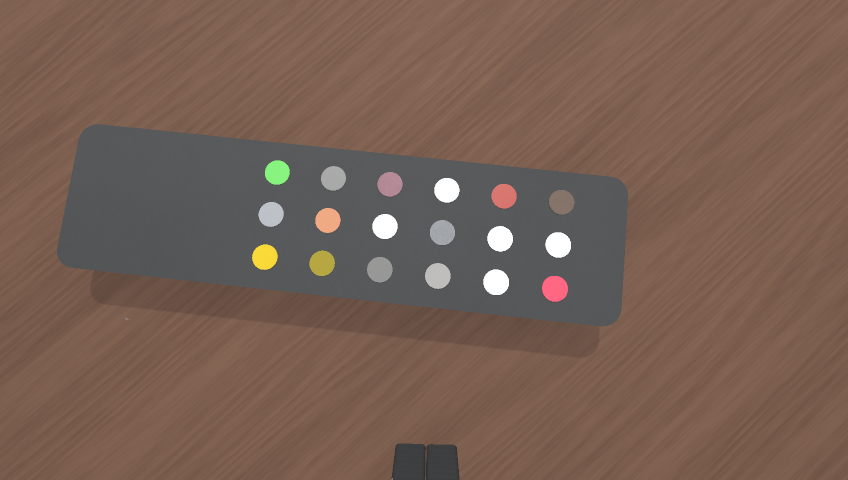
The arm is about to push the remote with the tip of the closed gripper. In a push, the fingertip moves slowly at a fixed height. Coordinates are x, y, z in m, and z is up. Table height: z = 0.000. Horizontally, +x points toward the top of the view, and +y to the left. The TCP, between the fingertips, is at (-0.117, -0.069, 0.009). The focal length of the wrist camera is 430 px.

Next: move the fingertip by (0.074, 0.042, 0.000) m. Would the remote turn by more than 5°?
Yes.
